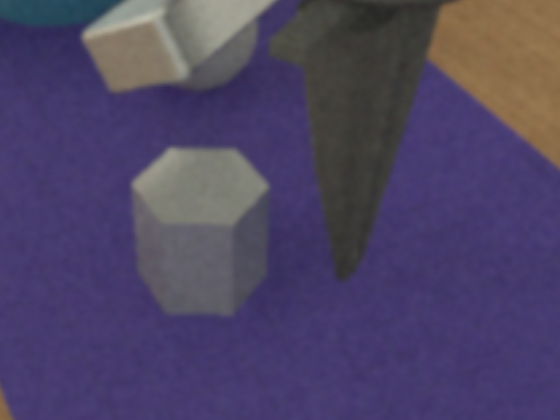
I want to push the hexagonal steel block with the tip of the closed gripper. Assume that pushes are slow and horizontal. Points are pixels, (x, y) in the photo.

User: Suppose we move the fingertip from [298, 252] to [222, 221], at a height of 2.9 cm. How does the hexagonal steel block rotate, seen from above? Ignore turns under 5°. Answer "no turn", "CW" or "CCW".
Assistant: no turn

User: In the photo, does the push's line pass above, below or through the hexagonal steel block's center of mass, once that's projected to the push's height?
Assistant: Through it

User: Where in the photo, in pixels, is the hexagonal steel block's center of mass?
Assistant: [201, 231]

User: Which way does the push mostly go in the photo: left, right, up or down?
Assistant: left
